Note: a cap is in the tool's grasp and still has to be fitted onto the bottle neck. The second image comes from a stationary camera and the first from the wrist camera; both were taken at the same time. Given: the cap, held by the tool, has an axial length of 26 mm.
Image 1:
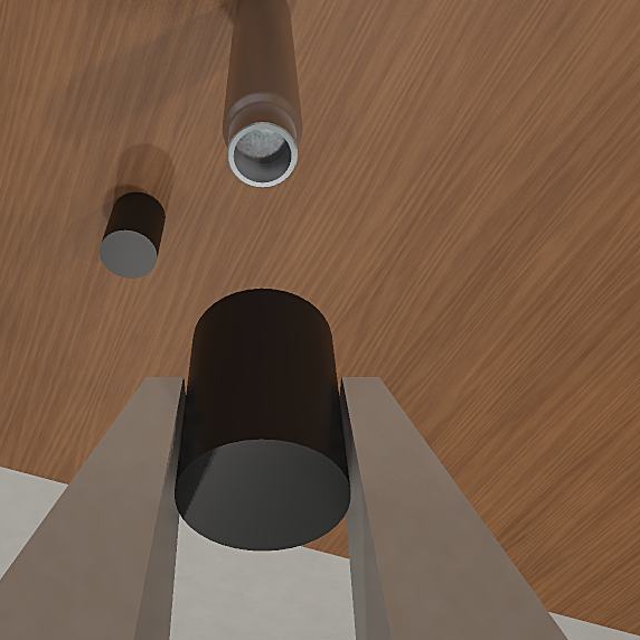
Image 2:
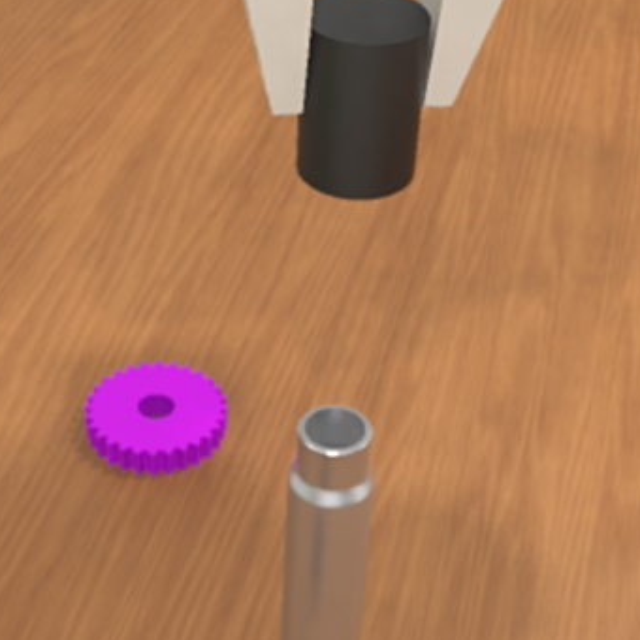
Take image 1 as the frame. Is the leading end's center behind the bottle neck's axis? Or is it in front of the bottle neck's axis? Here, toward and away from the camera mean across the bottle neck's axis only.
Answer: Behind

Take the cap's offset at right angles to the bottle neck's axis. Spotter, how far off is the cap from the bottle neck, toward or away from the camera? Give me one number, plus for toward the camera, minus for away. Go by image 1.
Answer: -0.9 mm
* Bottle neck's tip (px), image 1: (262, 156)
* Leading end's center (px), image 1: (262, 343)
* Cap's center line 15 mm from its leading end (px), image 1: (262, 423)
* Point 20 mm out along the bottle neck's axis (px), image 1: (262, 206)
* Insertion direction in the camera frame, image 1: [0.00, -0.62, 0.79]
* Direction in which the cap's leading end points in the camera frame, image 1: [0.00, -0.62, 0.79]
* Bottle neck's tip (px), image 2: (335, 428)
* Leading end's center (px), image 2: (355, 169)
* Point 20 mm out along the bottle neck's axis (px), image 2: (341, 345)
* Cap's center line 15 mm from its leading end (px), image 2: (361, 84)
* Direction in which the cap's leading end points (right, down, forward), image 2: [-0.04, 0.75, 0.66]
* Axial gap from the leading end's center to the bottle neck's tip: 56.9 mm
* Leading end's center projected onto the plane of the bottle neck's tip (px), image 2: (336, 431)
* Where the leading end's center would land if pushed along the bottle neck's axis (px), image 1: (262, 160)
